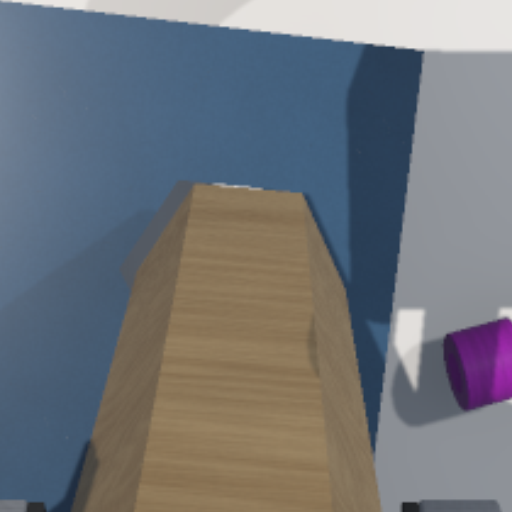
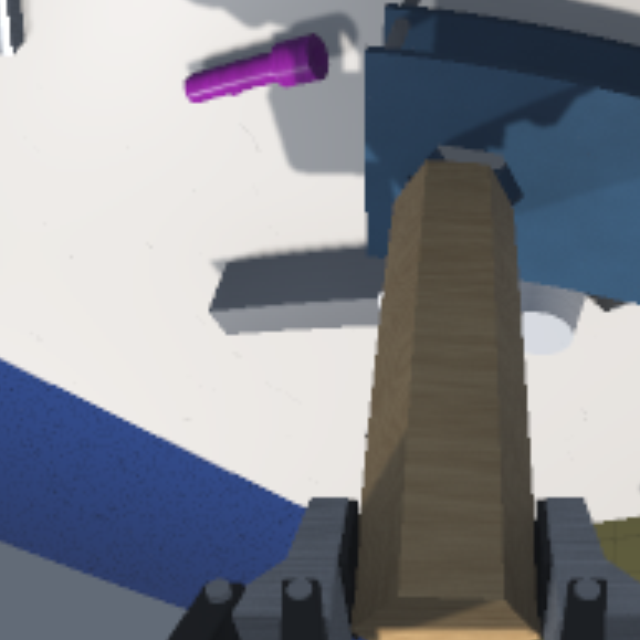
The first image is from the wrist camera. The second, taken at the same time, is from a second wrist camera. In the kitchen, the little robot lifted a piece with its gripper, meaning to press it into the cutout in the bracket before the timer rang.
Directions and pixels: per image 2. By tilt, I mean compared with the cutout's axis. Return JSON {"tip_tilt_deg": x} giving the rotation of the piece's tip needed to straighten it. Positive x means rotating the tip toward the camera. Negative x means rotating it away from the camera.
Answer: {"tip_tilt_deg": 12}
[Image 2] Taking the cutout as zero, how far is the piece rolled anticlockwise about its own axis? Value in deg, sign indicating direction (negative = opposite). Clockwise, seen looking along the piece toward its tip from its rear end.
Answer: 1
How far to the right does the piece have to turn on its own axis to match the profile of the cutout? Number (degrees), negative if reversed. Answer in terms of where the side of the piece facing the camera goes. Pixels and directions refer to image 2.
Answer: 1
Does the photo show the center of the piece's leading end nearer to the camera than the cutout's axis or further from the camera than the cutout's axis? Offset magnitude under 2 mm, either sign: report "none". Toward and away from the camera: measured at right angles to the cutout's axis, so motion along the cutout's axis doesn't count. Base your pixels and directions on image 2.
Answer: none
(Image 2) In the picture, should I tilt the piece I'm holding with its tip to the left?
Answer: No
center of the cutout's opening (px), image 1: (222, 277)
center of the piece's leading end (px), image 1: (241, 280)
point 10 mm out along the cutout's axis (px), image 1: (228, 282)
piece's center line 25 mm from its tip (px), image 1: (239, 323)
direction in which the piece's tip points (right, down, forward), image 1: [0.00, -0.49, 0.87]
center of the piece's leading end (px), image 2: (453, 204)
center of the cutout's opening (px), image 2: (465, 186)
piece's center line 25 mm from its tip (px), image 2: (452, 252)
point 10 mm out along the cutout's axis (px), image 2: (461, 208)
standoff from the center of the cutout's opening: 9 mm
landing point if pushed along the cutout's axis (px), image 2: (458, 186)
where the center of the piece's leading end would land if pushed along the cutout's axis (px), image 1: (235, 276)
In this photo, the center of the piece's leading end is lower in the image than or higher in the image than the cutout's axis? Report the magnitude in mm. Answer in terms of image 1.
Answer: 0 mm
